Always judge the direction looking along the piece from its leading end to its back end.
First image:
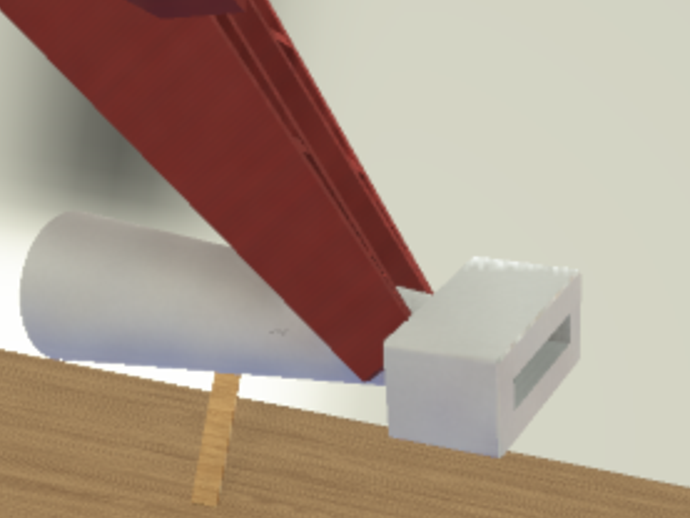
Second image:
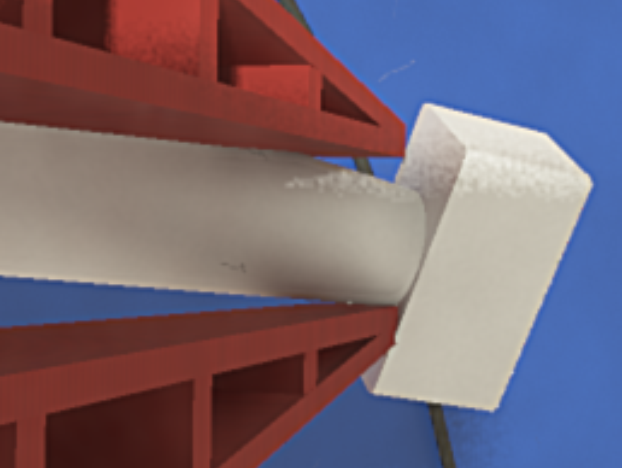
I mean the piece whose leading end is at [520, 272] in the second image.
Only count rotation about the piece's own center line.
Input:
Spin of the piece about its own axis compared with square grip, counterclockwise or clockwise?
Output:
Counterclockwise
